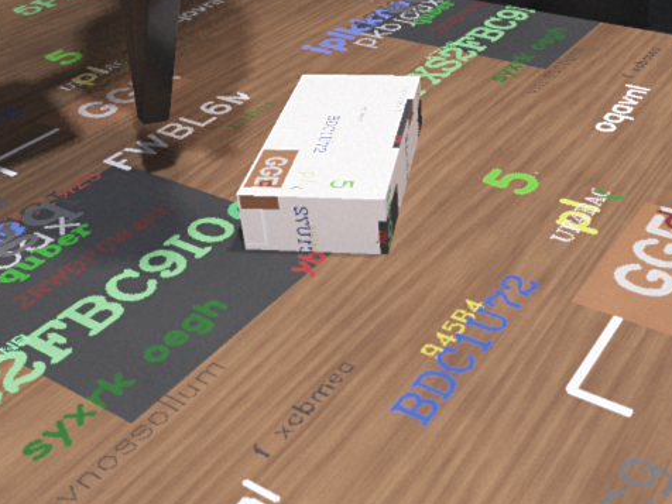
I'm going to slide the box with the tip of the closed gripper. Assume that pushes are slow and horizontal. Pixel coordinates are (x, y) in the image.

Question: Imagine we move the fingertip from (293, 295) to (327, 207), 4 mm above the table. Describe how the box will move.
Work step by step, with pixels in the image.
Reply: In the image, it goes mostly up.
The center of mass is at (340, 154). Projected to the push's height, it's at (342, 171).
The push's line passes through the center of mass.
Pushing up, through the center of mass, slides it with almost no turn.
Answer: It slides along with almost no turn.
